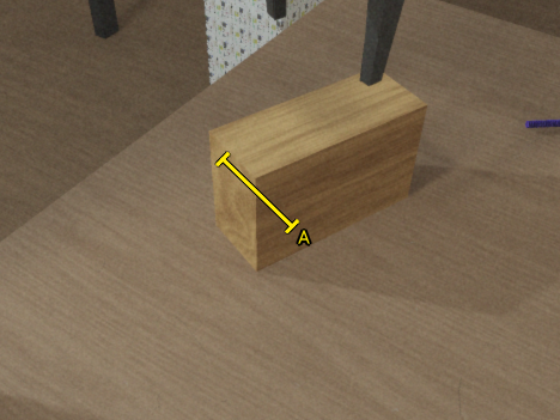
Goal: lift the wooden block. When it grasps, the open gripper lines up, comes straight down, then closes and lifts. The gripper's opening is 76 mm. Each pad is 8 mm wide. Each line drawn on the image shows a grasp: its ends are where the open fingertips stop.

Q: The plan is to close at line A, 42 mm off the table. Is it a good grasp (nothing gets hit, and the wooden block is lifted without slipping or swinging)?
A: Yes
